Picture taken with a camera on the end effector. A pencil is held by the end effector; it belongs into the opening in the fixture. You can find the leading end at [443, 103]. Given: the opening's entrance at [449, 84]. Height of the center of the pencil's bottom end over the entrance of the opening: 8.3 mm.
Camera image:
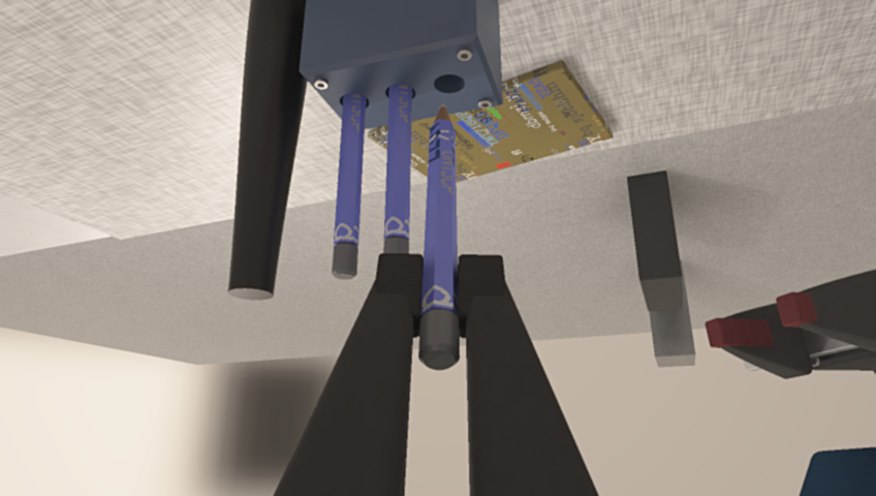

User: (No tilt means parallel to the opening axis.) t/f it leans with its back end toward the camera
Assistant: true
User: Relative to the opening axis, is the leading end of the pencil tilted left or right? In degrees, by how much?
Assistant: 0°
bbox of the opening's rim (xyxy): [433, 74, 464, 93]
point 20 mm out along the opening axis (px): [449, 134]
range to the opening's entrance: 20.8 cm
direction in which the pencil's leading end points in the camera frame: [0.01, -0.65, 0.76]
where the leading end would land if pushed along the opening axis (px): [443, 83]
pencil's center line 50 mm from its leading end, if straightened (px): [443, 242]
